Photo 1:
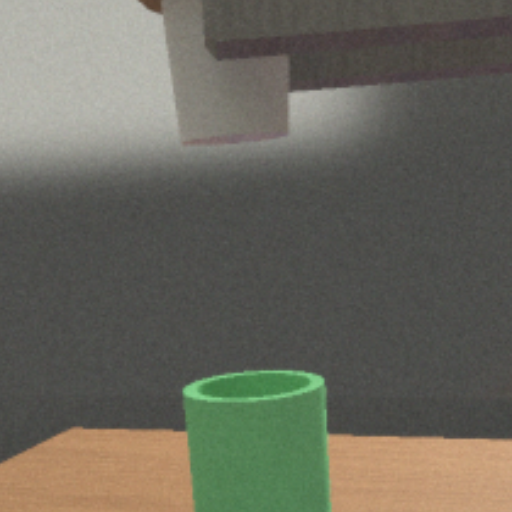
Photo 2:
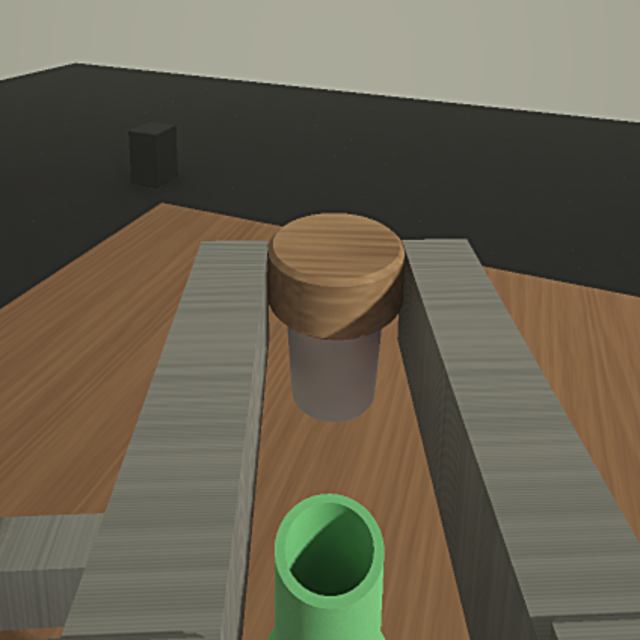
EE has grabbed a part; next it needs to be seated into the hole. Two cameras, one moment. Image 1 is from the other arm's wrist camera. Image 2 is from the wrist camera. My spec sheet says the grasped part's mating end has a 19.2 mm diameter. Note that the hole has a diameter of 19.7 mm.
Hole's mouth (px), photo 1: [253, 384]
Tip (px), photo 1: [235, 139]
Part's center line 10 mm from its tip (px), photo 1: [230, 72]
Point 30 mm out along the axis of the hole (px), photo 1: [240, 203]
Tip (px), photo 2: [333, 387]
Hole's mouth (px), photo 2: [329, 545]
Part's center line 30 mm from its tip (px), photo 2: [336, 255]
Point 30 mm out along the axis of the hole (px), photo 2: [332, 429]
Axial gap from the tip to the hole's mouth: 40.0 mm
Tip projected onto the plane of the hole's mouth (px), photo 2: [329, 545]
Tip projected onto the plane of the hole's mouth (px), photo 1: [253, 385]
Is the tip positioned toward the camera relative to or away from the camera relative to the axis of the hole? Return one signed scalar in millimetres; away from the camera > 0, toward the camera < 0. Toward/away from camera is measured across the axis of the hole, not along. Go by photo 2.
0.1
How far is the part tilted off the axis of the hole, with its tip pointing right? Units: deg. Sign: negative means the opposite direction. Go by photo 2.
0.1
